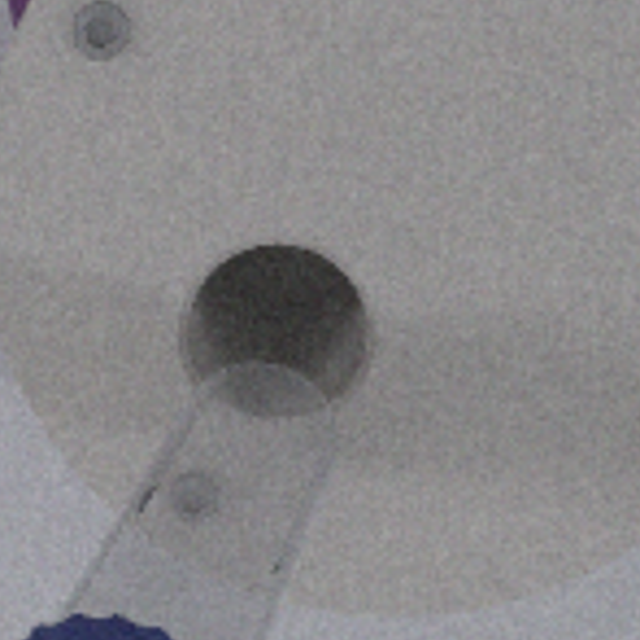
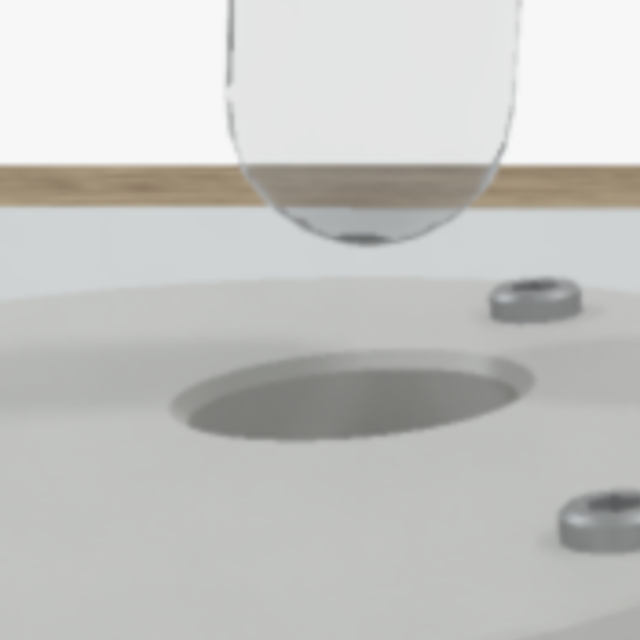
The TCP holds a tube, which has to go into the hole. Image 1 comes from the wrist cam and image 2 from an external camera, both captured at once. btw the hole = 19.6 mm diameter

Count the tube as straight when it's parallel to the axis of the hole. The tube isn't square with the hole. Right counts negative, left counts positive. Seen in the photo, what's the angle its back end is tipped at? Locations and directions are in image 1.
7°

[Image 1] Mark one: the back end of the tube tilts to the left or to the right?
left

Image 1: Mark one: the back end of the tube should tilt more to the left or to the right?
right

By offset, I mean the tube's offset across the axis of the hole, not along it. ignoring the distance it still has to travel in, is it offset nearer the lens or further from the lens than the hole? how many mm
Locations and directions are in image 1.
further from the lens, 6.4 mm

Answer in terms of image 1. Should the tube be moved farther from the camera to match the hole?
No

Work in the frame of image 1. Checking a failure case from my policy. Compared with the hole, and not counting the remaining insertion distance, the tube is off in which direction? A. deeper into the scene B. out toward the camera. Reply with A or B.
A
